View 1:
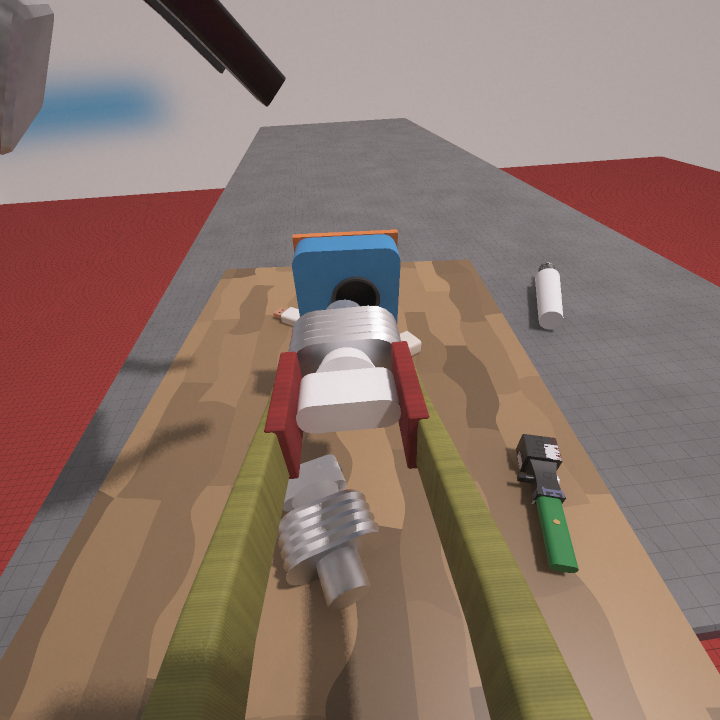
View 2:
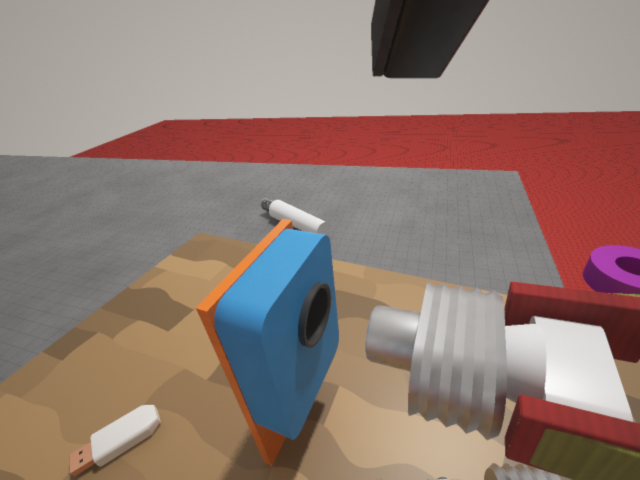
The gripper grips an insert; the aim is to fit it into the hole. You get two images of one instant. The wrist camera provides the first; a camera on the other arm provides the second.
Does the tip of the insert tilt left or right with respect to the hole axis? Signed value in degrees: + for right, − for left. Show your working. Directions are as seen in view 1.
Tip at x=344, y=317
50 mm back along its center line: x=346, y=380
If it were straight, that would be at x=345, y=386
The difference has a component of 2.0 px right
At about 2.49 px/mm, that's 2.0 / 2.49 = 0.8 mm
Its tail end leans asin(0.8 / 50) = 1° that way, so its tip points left
Final answer: -1

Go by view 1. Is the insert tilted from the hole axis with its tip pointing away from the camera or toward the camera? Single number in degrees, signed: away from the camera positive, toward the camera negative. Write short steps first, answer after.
Tip at x=344, y=317
50 mm back along its center line: x=346, y=380
If it were straight, that would be at x=345, y=386
The difference has a component of 6.0 px toward the camera
At about 1.78 px/mm, that's 6.0 / 1.78 = 3.4 mm
Its tail end leans asin(3.4 / 50) = 4° that way, so its tip points away from the camera
Final answer: +4

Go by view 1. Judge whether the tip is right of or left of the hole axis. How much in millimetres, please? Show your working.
Tip at x=344, y=317, hole at x=355, y=301
Gap along the axis ≈ 26.4 mm
Pushed straight in, it lands at x=343, y=291
Its miss has a component of 11.7 px left
Scale that way ≈ 1.74 px/mm
Offset = 11.7 / 1.74 = 6.7 mm
Final answer: left, 6.7 mm

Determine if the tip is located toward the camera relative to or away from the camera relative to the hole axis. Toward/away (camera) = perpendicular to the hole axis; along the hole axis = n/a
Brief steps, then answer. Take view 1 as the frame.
View 1: tip at x=344, y=317, hole at x=355, y=301
View 2: tip at x=373, y=332, hole at x=319, y=315
Let g be the gap along the axis, d the offset away from view 1's camera, and s the offset to the right in view 1
s ≈ -6.7 mm
In view 1 it looks 7.8 mm out along the axis: 0.52 g + 0.86 d + 0.03 s = 7.8
In view 2 it looks 21.6 mm out along the axis: 0.94 g + 0.26 d + 0.21 s = 21.6
Solving: g = 26.3 mm, d = -6.6 mm
Final answer: toward

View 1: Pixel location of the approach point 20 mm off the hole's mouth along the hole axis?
x=357, y=320

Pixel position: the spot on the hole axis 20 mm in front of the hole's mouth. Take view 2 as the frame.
x=362, y=326

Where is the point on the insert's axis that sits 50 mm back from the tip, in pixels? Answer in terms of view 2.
x=526, y=364

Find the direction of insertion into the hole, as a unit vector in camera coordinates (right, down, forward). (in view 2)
[-0.91, -0.15, 0.38]

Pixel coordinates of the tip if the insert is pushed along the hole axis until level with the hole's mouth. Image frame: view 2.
x=310, y=315
